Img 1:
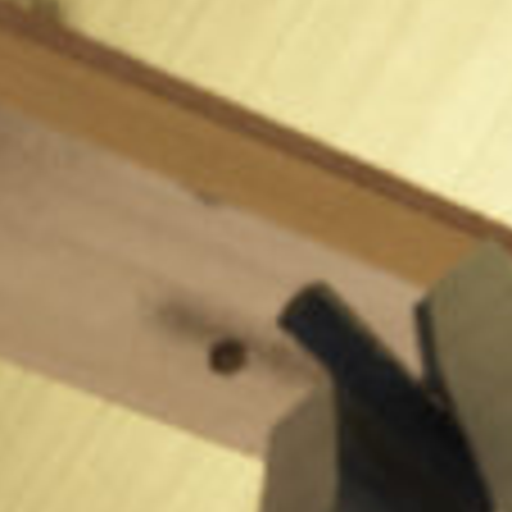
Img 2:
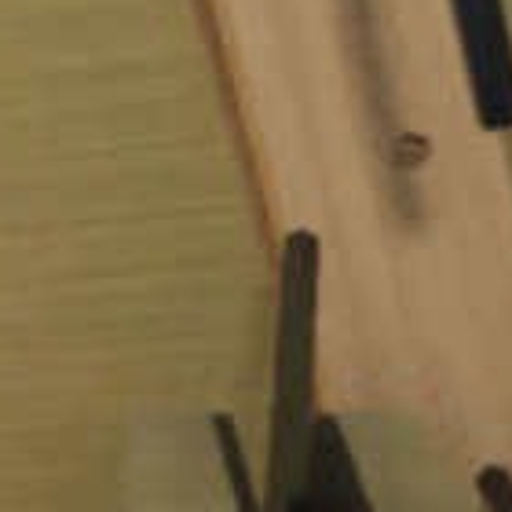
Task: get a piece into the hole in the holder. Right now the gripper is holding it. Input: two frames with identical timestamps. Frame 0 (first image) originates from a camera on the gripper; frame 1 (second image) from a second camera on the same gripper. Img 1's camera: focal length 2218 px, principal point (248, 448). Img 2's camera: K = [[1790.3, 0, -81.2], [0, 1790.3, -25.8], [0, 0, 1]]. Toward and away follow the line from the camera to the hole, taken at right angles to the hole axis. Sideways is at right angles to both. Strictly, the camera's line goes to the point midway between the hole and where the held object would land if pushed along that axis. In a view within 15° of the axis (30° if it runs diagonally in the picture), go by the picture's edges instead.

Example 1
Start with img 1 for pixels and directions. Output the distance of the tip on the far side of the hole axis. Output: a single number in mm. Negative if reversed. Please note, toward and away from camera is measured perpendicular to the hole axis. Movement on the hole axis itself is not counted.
-13.1
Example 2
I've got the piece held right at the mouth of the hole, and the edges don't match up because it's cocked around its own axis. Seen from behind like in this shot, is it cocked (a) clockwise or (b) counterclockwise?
a
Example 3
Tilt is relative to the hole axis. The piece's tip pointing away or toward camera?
away
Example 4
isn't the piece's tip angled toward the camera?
no
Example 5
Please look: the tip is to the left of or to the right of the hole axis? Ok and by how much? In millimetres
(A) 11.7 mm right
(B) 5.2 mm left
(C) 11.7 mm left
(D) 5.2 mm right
A
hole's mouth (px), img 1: (227, 358)
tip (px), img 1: (316, 299)
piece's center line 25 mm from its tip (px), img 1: (370, 357)
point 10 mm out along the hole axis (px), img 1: (238, 399)
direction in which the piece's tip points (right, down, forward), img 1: [-0.19, -0.29, 0.94]
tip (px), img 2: (301, 243)
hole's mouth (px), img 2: (412, 150)
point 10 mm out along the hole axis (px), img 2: (432, 181)
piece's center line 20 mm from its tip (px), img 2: (296, 337)
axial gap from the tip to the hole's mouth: 16.5 mm
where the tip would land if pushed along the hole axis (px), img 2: (277, 189)
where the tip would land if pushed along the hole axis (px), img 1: (294, 235)
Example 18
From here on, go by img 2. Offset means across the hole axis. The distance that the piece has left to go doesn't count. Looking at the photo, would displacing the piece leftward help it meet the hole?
No
